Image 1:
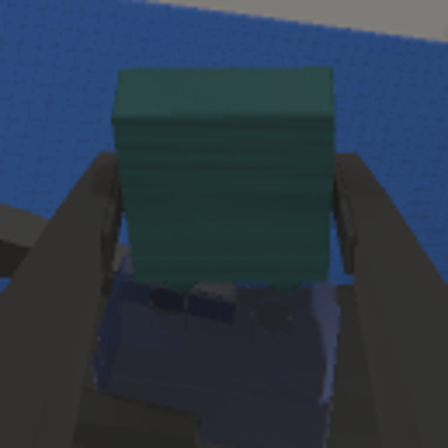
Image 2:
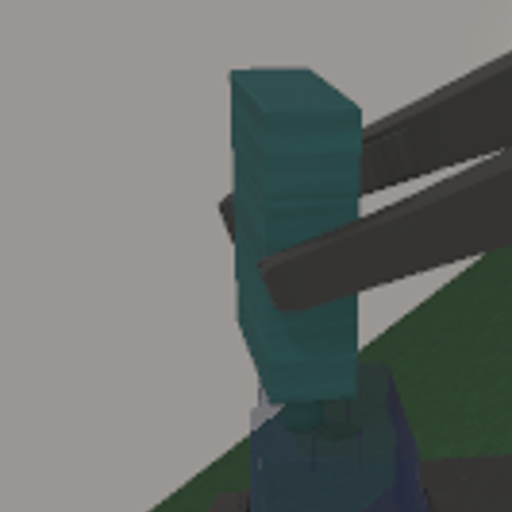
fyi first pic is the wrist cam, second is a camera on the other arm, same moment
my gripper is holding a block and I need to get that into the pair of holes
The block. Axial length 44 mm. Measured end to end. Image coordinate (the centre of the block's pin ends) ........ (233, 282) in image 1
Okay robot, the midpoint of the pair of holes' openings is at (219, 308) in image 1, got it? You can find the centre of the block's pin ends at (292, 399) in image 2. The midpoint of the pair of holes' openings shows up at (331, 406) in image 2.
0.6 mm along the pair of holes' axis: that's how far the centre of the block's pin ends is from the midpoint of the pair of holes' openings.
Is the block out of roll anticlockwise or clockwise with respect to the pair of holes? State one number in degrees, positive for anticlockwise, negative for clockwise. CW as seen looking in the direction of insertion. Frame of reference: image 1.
+8
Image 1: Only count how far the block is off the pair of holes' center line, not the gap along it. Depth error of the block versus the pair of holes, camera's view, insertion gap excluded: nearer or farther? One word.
farther
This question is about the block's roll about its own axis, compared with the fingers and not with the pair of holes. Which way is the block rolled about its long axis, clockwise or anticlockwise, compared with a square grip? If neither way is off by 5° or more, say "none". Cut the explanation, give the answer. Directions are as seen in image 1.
none
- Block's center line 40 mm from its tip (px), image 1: (224, 109)
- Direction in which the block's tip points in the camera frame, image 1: [0.04, 0.74, 0.67]
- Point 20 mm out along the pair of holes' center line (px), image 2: (331, 270)
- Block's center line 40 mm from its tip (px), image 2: (290, 116)
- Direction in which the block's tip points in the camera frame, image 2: [-0.01, 0.90, 0.44]
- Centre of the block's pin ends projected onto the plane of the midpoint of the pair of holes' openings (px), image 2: (292, 404)
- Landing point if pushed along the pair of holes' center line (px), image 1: (233, 284)
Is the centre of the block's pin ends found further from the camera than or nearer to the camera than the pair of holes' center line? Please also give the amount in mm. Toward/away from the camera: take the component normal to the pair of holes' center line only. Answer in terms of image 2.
Further, 1 mm
